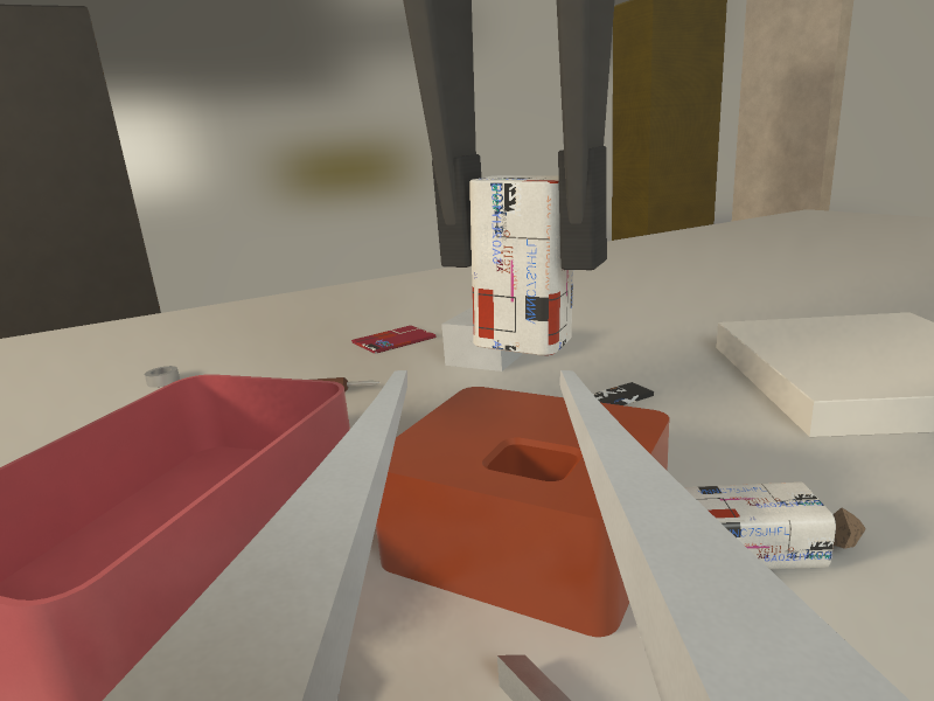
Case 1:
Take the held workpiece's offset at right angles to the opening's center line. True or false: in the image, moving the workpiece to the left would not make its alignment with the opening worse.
False
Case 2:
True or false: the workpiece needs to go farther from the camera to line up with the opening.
True
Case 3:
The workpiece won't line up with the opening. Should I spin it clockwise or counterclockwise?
Spin it 2.5° clockwise.
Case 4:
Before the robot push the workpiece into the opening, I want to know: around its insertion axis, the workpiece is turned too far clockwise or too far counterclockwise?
Too far counterclockwise
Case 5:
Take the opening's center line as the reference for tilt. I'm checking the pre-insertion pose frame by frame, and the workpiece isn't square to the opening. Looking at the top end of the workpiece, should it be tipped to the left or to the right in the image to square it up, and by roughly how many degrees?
To the left, about 2.6°
